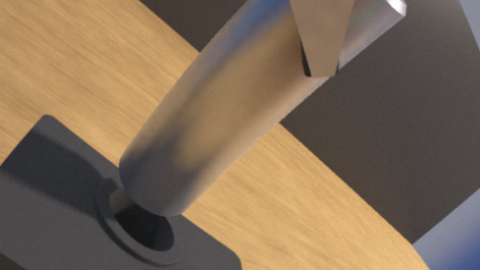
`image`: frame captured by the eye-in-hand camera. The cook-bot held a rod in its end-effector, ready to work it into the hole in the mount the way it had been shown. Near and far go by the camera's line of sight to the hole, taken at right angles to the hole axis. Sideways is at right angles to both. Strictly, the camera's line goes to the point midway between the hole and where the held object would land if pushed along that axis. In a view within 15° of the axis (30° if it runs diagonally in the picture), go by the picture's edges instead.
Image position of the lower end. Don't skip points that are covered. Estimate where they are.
(154, 181)
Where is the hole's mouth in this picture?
(142, 218)
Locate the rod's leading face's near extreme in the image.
(135, 202)
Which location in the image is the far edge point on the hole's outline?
(154, 204)
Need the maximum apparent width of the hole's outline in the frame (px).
82 px
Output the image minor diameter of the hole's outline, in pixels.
40 px
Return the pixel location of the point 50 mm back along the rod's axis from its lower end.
(239, 87)
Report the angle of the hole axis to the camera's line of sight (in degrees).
60.9°
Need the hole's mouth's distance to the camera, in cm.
16.2 cm
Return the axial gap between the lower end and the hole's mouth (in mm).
14.9 mm
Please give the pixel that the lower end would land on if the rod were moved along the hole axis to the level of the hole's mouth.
(130, 209)
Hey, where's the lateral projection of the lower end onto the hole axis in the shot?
(167, 191)
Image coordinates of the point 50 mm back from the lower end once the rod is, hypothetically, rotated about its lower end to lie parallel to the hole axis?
(254, 80)
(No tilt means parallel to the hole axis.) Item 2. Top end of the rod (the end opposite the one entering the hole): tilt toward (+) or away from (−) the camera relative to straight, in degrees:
19.7°
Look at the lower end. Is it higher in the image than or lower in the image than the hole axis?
Higher
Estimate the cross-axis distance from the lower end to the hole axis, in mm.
5.9 mm
